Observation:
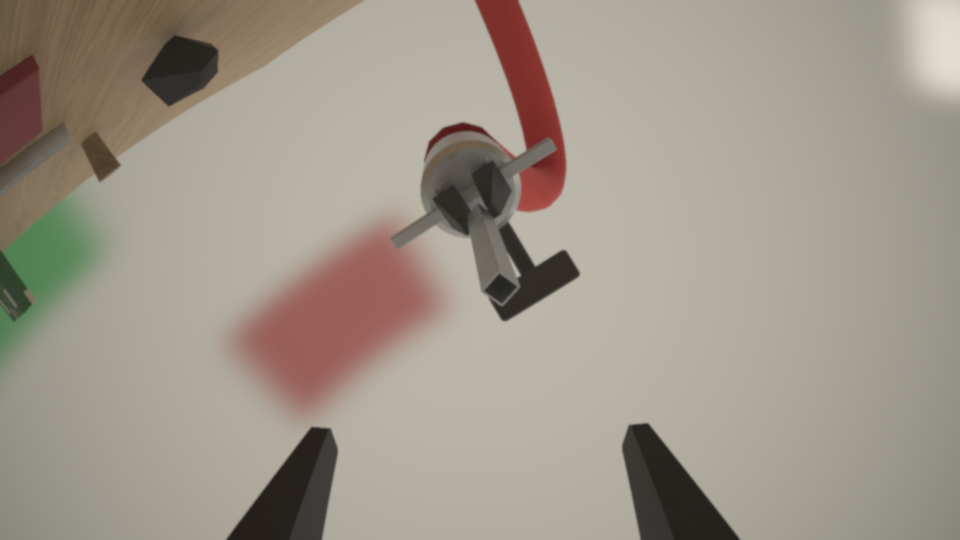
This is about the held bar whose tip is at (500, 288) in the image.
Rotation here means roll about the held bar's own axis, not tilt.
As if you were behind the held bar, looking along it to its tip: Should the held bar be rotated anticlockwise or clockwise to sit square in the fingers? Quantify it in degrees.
19 degrees anticlockwise
